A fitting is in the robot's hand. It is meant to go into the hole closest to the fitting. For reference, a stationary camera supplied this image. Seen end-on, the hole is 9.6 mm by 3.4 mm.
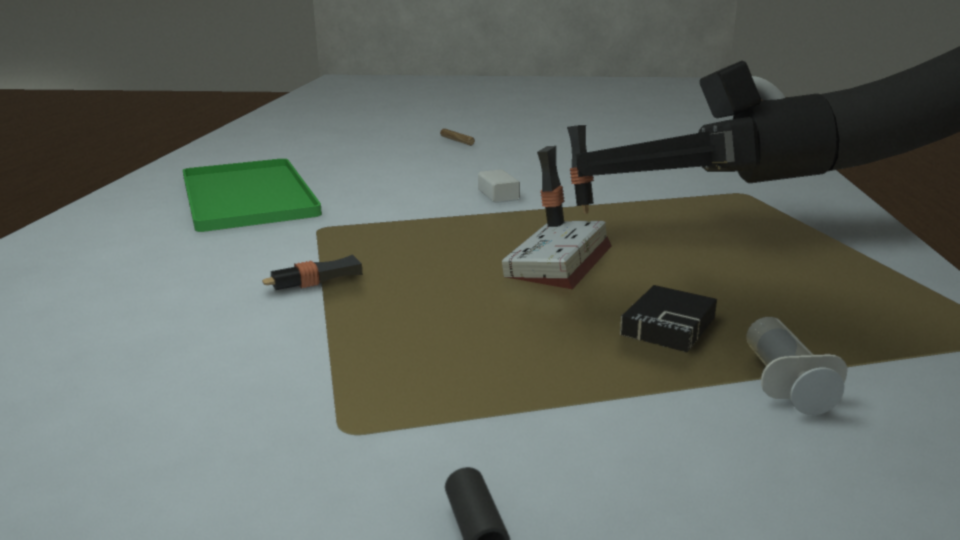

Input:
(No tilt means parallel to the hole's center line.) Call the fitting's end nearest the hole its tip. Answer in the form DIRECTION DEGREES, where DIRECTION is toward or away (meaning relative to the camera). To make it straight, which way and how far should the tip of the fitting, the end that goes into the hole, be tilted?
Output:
away 11.2
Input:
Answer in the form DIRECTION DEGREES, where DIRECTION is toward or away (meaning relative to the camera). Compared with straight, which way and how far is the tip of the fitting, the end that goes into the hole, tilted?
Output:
toward 11.2
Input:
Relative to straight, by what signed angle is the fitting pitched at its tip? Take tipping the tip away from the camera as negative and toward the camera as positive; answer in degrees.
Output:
+11.2°
